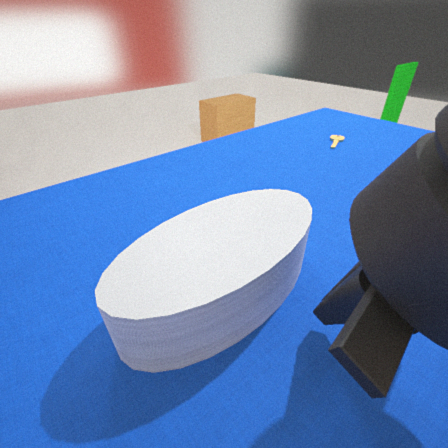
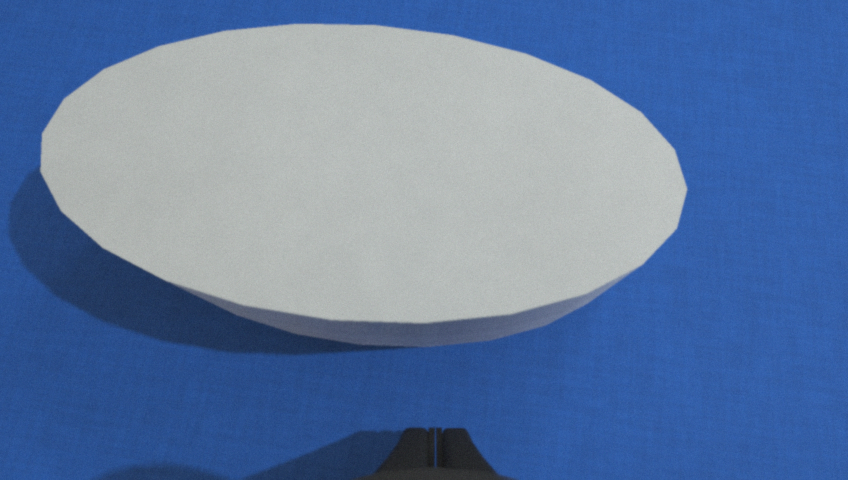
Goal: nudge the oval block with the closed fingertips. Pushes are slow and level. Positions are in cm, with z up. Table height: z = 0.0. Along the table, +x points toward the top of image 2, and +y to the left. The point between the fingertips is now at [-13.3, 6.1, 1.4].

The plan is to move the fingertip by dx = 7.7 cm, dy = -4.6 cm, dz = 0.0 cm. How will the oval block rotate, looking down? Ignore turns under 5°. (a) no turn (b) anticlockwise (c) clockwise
b

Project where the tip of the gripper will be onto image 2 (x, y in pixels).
[601, 146]

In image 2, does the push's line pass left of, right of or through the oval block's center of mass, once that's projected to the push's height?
Right of it
